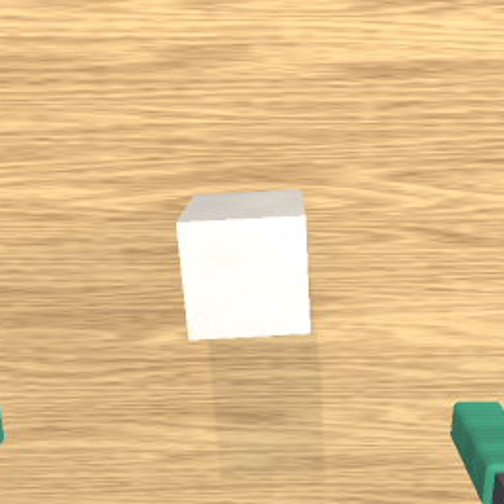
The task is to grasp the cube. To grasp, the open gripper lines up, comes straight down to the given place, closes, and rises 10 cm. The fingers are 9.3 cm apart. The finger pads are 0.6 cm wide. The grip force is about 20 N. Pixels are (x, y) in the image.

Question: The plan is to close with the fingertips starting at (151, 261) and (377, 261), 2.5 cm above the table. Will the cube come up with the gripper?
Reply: Yes.
